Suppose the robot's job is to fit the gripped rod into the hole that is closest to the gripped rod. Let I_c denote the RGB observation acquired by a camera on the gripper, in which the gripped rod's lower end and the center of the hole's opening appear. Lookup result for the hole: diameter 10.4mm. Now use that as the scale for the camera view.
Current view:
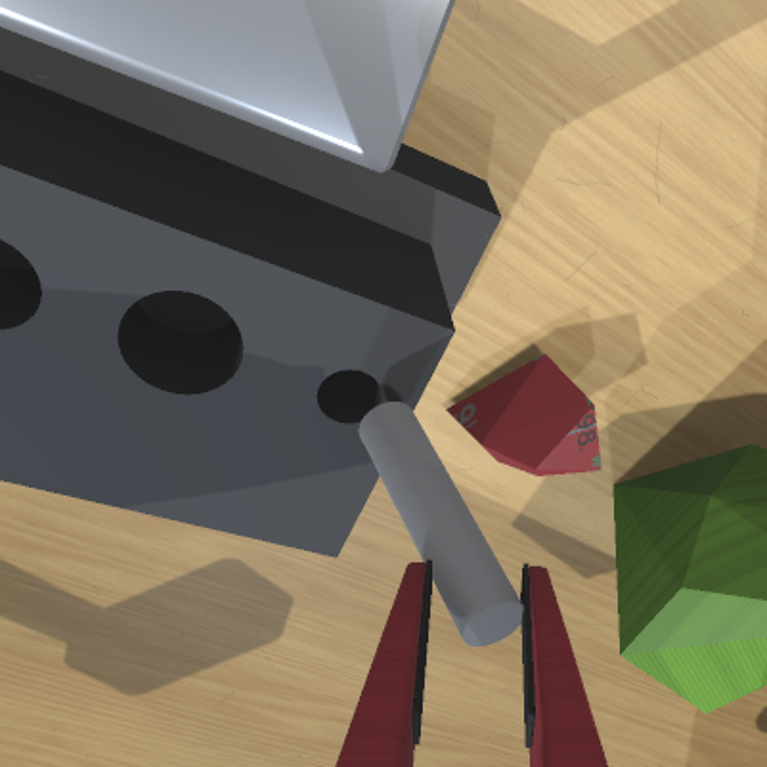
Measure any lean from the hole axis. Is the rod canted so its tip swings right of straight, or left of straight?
Left

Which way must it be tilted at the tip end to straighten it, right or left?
right

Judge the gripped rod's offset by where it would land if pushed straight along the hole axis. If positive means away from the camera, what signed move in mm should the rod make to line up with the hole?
-2.3 mm

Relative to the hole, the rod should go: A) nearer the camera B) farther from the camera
A

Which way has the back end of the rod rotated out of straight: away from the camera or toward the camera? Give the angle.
Away from the camera, 8°

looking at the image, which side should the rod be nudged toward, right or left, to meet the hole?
left

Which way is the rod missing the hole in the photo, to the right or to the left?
It's missing it to the right.
